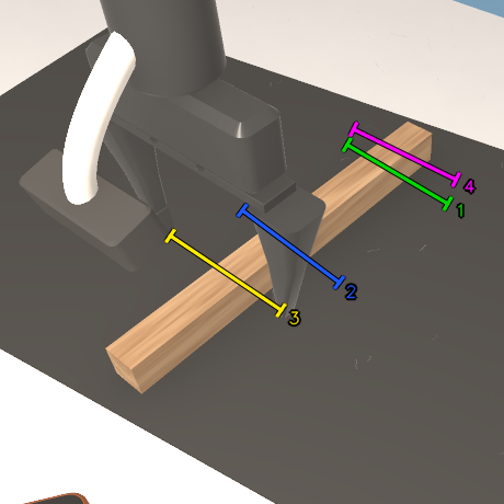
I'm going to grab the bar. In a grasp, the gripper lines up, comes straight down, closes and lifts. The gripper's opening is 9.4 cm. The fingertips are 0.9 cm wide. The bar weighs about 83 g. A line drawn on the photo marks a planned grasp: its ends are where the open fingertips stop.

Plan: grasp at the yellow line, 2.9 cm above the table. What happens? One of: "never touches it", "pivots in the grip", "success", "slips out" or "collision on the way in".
never touches it
